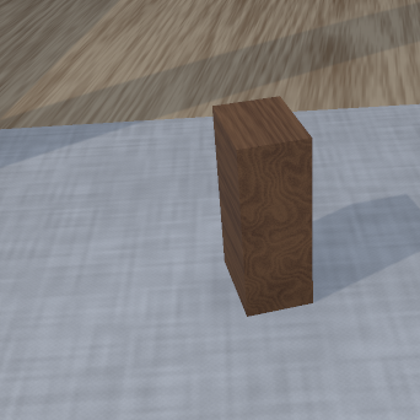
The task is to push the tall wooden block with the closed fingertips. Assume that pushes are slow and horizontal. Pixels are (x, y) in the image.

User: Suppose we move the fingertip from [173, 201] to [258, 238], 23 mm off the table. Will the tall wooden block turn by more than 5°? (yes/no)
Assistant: no
